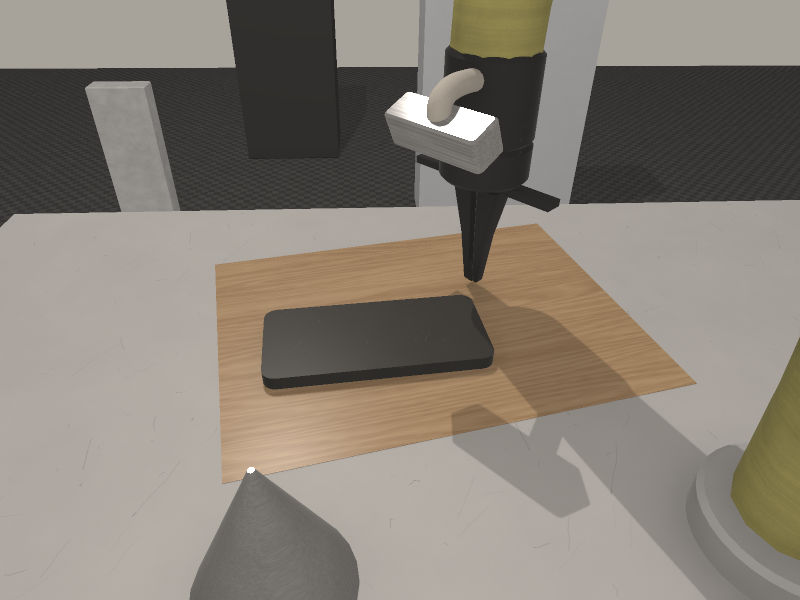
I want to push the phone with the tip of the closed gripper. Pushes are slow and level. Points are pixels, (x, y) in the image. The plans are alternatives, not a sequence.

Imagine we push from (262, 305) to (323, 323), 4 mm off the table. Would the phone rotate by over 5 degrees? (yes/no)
yes

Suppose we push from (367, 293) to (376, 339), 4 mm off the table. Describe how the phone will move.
It slides along with almost no turn.

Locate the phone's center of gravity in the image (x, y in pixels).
(375, 337)

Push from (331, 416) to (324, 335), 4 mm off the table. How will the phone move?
It slides, and turns clockwise by about 30° (seen from above).

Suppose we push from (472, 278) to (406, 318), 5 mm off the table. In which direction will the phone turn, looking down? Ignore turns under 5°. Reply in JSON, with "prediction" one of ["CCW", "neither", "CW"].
{"prediction": "CW"}

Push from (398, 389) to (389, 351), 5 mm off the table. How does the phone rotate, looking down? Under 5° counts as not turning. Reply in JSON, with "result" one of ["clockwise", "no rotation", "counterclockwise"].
{"result": "counterclockwise"}

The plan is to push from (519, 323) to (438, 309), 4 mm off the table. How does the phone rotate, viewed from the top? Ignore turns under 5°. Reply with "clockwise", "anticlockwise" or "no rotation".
anticlockwise

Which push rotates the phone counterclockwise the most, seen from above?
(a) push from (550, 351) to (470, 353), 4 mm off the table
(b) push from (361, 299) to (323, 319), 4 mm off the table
(b)

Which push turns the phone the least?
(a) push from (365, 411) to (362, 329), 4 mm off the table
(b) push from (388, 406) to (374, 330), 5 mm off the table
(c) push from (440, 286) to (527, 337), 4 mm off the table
(b)
